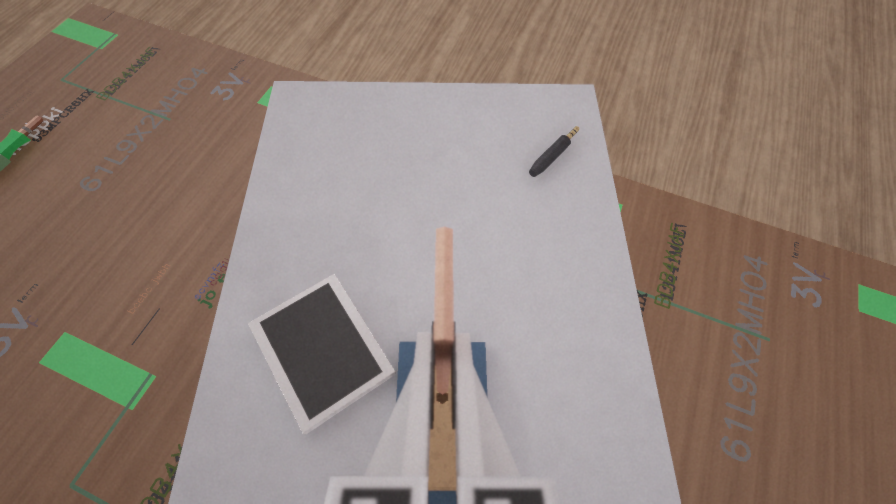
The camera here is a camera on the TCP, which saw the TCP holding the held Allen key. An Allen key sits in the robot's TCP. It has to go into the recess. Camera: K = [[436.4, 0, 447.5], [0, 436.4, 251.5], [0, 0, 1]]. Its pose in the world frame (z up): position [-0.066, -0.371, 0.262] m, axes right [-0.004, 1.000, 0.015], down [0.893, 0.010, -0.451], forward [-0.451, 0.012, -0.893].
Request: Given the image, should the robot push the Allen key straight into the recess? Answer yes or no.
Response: Yes. It's lined up and straight, so guide it straight in.
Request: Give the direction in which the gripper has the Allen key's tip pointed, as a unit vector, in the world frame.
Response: [0.00, 0.00, -1.00]
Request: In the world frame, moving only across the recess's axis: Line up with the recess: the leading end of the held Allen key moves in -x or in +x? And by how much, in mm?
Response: 0.0 mm
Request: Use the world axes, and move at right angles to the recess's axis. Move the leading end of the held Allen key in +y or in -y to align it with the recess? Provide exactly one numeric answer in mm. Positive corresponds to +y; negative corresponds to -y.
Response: 0.0
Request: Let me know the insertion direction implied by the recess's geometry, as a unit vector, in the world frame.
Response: [0.00, 0.00, -1.00]
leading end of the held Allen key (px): [442, 387]
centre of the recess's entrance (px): [442, 397]
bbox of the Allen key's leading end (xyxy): [436, 381, 448, 394]
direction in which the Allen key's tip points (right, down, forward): [-0.01, 0.45, 0.89]
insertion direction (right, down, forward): [-0.01, 0.45, 0.89]
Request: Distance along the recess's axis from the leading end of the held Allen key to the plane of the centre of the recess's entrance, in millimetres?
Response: Hard to tell when looking along the axis: probably 9 to 30 mm. A look from the side would settle it.
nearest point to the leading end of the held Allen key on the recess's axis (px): [442, 387]
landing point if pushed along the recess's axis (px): [442, 397]
